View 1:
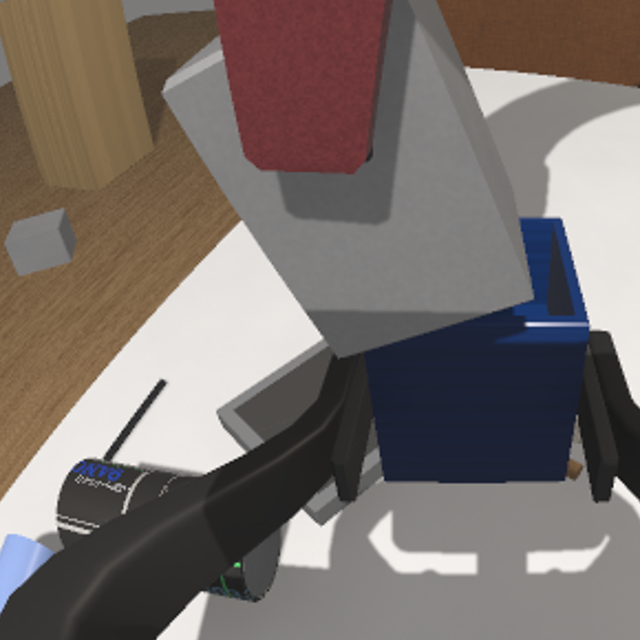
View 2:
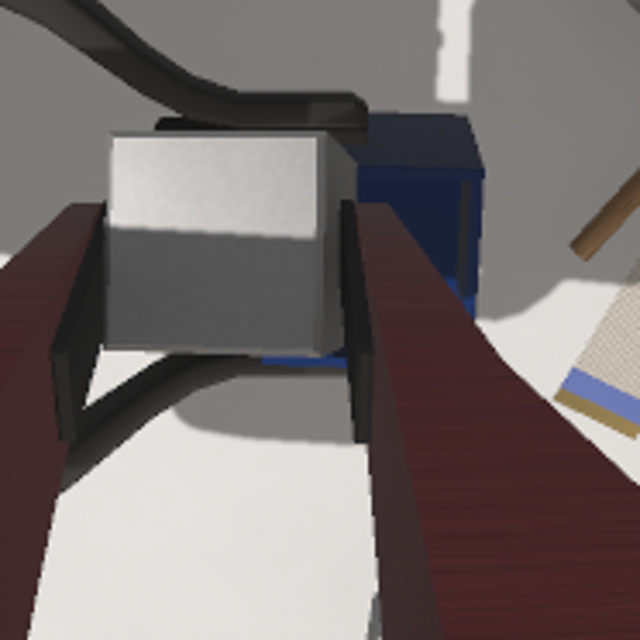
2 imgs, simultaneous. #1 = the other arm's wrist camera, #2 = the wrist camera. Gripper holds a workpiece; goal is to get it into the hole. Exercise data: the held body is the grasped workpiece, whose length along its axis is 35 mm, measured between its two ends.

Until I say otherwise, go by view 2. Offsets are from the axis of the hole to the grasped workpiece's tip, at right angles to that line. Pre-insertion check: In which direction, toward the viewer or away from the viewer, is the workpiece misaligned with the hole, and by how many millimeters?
Toward the viewer, 3.4 mm
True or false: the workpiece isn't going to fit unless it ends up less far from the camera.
False
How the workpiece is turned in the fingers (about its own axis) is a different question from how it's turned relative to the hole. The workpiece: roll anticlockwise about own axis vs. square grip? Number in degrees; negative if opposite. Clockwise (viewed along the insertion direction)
-1
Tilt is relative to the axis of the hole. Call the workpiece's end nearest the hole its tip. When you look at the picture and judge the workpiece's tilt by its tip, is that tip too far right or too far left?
The tip is too far right.
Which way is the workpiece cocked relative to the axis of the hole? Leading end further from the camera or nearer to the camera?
Further
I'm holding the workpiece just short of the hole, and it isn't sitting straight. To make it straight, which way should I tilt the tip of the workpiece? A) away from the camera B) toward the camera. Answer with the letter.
B
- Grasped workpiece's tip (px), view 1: [435, 271]
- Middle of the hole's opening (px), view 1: [474, 262]
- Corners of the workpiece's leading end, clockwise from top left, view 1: [366, 248], [510, 199], [528, 301], [348, 356]
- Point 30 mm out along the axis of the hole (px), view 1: [474, 54]
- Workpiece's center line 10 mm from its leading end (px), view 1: [400, 204]
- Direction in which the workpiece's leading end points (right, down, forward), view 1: [0.36, 0.72, 0.59]
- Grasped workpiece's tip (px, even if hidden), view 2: [268, 251]
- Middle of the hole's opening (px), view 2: [370, 270]
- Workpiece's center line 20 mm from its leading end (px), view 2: [239, 246]
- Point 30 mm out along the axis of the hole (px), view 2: [369, 363]
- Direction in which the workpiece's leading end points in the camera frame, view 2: [0.15, 0.02, 0.99]
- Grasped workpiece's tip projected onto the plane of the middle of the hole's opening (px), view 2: [272, 233]
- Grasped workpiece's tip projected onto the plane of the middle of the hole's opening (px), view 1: [437, 317]
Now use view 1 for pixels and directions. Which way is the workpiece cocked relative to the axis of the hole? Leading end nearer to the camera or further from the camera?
Further
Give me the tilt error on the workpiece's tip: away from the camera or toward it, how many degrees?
Away from the camera, 5°
